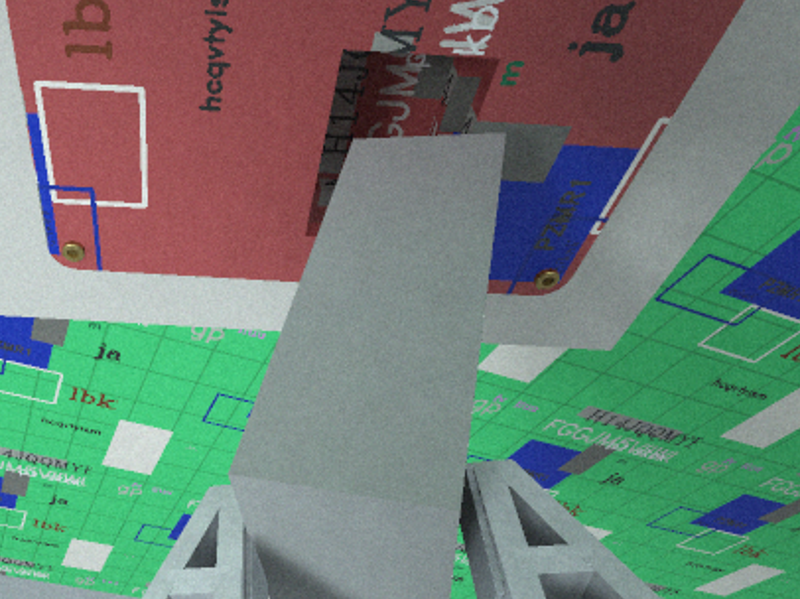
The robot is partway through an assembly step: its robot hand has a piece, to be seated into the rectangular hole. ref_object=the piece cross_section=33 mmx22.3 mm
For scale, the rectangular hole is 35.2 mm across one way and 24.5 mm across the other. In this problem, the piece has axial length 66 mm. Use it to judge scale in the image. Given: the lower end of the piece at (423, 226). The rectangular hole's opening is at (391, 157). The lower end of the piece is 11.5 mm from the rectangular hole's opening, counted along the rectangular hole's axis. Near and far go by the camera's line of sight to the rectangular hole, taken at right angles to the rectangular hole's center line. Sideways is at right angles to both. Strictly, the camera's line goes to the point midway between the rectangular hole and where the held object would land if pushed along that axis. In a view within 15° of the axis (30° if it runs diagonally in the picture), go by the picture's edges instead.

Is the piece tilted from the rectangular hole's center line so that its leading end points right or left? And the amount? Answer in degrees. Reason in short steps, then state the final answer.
Leading end at (423, 226)
50 mm back along its center line: (371, 460)
If it were straight, that would be at (493, 474)
The difference has a component of 112.9 px left
At about 8.32 px/mm, that's 112.9 / 8.32 = 13.6 mm
Its back end leans asin(13.6 / 50) = 16° that way, so its leading end points right
=> 16° right

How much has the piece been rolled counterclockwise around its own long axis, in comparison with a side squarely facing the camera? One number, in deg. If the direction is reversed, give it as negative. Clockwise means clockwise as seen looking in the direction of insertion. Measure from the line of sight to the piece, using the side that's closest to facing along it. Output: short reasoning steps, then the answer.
Across its leading end, its midline runs from (358, 226) to (494, 227)
Square to the camera, that would run from (358, 217) to (492, 236)
So it's rolled about 9° counterclockwise
=> 9

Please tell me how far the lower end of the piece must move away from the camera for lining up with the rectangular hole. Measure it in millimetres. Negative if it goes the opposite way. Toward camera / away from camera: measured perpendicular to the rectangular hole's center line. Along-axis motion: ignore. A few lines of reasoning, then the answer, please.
Leading end at (423, 226), rectangular hole at (391, 157)
Gap along the axis ≈ 11.5 mm
Pushed straight in, it lands at (413, 188)
Its miss has a component of 36.0 px away from the camera
Scale that way ≈ 4.73 px/mm
Offset = 36.0 / 4.73 = 7.6 mm
=> -7.6

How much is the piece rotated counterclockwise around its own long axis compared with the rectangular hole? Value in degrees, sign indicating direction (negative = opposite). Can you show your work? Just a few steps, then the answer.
Across its leading end, its midline runs from (358, 226) to (494, 227)
Matched to the rectangular hole, that would run from (359, 211) to (490, 242)
So it's rolled about 16° counterclockwise
=> 16
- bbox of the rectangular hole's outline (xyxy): [305, 49, 500, 243]
